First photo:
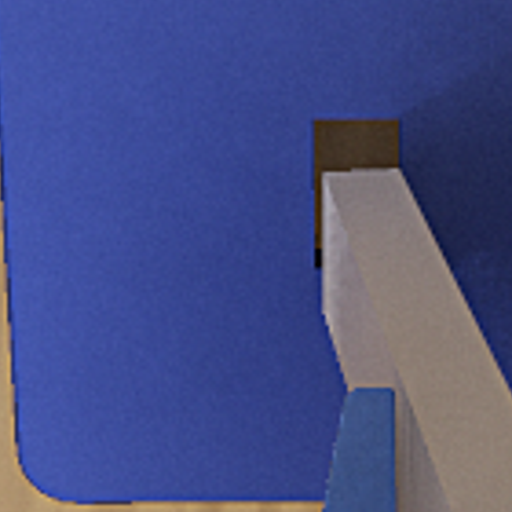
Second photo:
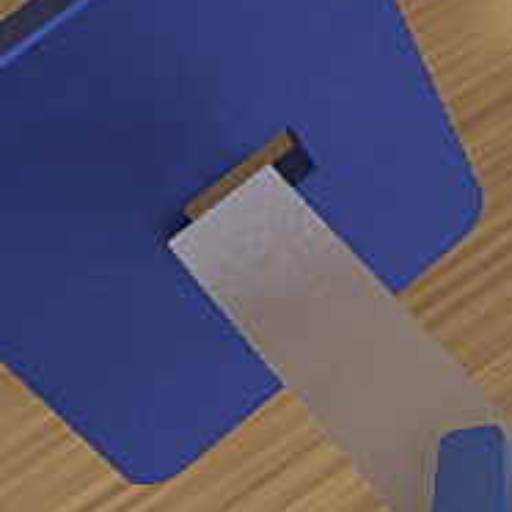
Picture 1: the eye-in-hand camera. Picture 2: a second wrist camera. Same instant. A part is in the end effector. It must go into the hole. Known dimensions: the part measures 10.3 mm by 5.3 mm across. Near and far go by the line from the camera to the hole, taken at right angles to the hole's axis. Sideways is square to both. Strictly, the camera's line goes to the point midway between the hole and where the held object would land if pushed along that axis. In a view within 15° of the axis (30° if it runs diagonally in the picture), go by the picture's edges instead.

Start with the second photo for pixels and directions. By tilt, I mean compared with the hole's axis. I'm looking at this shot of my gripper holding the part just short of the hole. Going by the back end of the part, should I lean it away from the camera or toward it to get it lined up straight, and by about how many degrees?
Toward the camera, 8.0°
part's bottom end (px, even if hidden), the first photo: [359, 238]
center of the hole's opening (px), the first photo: [356, 194]
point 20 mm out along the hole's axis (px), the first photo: [358, 313]
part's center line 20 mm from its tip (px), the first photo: [408, 360]
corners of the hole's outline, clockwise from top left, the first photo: [312, 119], [400, 119], [400, 268], [314, 268]
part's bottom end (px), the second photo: [226, 215]
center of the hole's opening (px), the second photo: [251, 188]
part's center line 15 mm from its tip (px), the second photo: [332, 335]
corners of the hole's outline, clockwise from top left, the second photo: [183, 208], [290, 124], [316, 168], [213, 250]
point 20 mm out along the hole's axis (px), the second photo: [386, 332]
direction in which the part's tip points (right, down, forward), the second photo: [-0.61, -0.59, 0.53]
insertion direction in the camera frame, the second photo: [-0.57, -0.52, 0.64]
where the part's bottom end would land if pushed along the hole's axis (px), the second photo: [223, 212]
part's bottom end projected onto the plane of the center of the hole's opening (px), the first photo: [359, 235]
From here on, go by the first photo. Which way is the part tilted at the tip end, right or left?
Left
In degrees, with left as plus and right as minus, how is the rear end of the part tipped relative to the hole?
-8.0°
